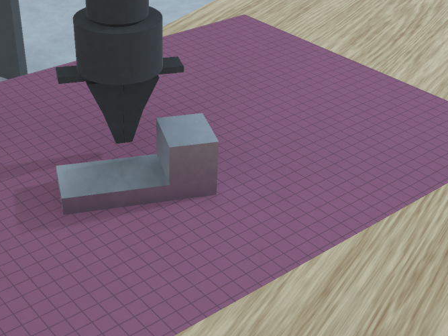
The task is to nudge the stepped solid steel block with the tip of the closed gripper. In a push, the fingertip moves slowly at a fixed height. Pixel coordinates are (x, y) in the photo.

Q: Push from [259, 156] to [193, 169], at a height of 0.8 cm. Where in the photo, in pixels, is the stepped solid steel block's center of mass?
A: [156, 166]

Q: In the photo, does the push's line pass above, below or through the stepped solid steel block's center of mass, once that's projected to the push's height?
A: Through it

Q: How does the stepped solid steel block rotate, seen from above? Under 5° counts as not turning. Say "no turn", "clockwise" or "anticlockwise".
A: no turn
